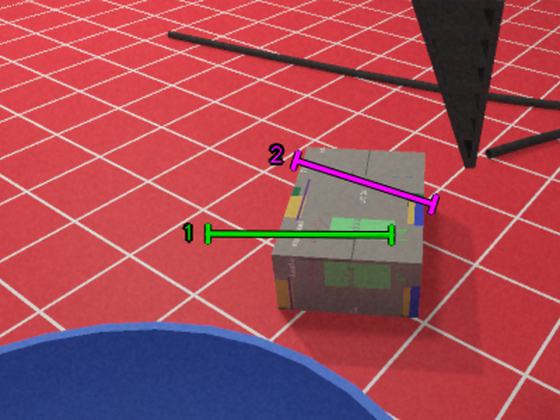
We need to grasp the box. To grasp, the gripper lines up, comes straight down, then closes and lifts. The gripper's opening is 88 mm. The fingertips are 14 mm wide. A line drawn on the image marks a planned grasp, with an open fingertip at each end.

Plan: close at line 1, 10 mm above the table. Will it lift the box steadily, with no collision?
No.
